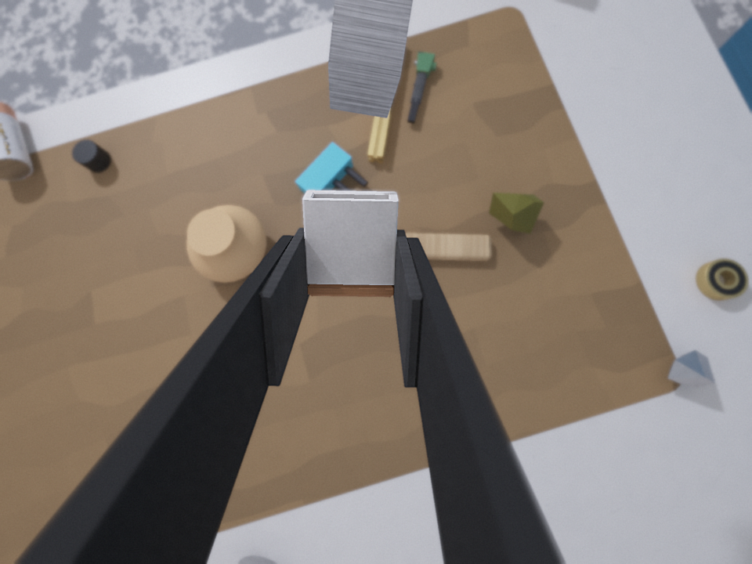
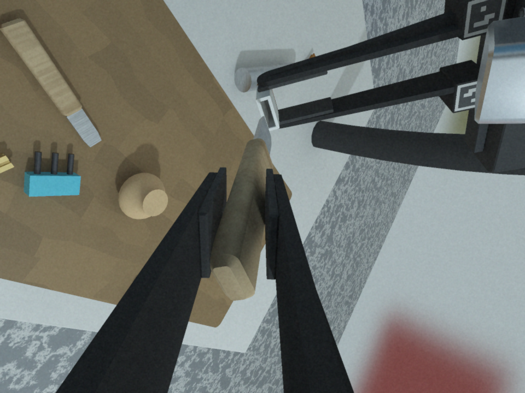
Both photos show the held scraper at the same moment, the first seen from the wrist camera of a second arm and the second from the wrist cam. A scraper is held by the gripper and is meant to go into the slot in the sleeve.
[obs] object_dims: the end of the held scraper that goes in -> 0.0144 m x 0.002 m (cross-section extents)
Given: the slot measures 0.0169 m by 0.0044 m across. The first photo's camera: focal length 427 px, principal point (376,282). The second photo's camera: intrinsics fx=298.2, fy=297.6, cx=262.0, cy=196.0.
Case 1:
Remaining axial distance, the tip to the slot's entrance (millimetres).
17 mm

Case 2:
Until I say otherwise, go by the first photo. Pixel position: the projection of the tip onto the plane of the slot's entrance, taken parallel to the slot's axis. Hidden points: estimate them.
(358,195)

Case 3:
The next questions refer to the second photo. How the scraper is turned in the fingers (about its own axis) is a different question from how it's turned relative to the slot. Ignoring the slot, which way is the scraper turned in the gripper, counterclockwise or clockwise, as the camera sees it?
It's turned counterclockwise in the gripper.

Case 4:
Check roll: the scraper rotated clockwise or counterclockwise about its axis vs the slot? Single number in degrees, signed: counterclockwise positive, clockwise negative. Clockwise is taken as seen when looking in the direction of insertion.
2

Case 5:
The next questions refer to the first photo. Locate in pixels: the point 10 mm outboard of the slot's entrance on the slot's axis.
(350,149)

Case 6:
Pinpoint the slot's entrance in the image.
(351,195)

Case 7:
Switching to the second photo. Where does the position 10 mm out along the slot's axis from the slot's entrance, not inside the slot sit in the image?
(268,122)

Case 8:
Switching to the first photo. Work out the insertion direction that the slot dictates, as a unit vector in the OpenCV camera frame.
[-0.02, 0.89, 0.45]

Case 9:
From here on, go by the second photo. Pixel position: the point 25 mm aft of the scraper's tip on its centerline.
(262,147)

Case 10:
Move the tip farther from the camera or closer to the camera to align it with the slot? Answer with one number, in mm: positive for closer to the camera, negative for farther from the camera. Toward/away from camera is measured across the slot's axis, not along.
-1

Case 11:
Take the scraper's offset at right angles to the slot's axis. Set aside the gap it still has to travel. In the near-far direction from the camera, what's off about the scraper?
It's too near the camera.

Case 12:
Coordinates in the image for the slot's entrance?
(268,114)

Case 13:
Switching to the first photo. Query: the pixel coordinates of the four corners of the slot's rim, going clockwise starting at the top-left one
(314,192), (388,193), (389,199), (311,197)

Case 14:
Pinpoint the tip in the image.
(358,113)

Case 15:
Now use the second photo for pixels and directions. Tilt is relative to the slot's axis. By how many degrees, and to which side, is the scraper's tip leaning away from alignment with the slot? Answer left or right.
5 degrees, right

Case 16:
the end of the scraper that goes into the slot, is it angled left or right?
right

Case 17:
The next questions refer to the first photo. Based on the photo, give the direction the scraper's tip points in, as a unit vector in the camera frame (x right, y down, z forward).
[-0.16, 0.91, 0.39]

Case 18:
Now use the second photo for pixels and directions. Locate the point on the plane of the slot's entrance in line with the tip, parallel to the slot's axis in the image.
(266,112)

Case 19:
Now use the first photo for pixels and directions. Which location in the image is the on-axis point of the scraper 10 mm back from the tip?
(366,59)

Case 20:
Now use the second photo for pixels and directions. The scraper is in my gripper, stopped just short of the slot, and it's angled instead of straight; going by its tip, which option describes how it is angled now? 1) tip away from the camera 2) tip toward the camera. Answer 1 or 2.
1

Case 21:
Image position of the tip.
(266,126)

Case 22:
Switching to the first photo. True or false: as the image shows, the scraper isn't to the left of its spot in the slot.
True

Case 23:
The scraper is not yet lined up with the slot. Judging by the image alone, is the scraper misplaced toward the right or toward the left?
Toward the right
